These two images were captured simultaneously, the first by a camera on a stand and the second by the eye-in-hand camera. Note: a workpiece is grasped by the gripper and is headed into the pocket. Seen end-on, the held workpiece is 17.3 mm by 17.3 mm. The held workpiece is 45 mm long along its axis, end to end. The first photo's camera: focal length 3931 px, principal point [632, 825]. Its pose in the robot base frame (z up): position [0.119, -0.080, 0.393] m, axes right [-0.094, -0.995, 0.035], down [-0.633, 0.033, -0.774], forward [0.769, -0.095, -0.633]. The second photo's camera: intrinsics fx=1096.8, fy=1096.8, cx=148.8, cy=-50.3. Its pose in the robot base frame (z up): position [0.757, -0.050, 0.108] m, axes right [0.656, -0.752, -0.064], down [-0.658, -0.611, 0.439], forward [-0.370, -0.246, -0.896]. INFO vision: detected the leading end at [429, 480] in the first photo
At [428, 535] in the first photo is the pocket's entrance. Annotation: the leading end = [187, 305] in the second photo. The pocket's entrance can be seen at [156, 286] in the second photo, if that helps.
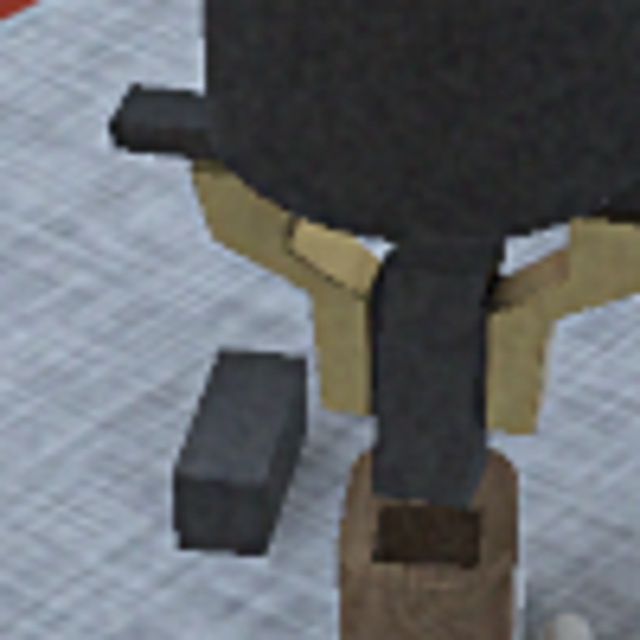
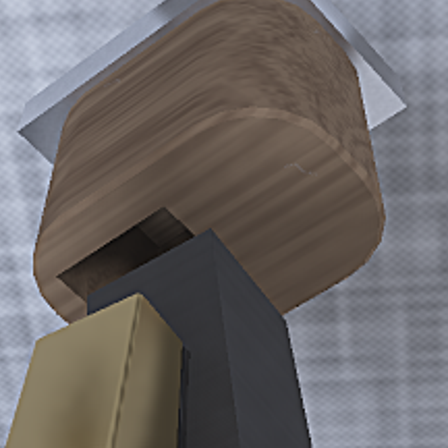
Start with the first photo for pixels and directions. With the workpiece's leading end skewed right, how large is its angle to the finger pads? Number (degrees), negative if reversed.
-2.1
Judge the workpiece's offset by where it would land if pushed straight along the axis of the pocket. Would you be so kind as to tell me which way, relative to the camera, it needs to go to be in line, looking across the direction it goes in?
Toward the camera
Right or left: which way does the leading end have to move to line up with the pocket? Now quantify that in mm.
0 mm
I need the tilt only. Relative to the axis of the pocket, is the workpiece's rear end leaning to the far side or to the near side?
far side
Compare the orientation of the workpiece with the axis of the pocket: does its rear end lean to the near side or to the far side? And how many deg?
5.0° to the far side
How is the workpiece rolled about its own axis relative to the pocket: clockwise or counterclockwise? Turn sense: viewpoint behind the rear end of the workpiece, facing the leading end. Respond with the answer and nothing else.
clockwise
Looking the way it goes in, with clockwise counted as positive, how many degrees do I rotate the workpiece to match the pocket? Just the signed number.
-7.7
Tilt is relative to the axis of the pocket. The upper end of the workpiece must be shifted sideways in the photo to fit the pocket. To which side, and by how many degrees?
Left, 3.3°
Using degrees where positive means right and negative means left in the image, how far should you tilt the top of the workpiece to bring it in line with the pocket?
-3.3°
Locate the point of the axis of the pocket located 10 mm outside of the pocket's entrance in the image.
[428, 487]
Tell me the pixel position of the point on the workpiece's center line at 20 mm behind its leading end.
[436, 378]
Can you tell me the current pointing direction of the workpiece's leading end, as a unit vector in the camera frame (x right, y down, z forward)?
[-0.09, 0.82, 0.56]
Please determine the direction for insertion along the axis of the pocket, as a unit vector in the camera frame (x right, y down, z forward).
[-0.04, 0.77, 0.63]
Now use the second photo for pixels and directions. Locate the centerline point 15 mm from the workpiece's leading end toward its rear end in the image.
[197, 405]
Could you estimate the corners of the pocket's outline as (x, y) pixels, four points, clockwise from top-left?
[56, 276], [164, 206], [257, 295], [150, 359]
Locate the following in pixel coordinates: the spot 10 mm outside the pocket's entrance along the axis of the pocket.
[151, 345]
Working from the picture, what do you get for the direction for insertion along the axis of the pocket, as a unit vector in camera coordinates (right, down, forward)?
[0.06, -0.44, 0.90]
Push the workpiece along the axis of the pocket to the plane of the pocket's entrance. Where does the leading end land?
[189, 262]
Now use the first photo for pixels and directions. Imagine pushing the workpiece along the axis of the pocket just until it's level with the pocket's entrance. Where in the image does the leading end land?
[429, 516]
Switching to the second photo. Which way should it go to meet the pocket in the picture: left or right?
Left
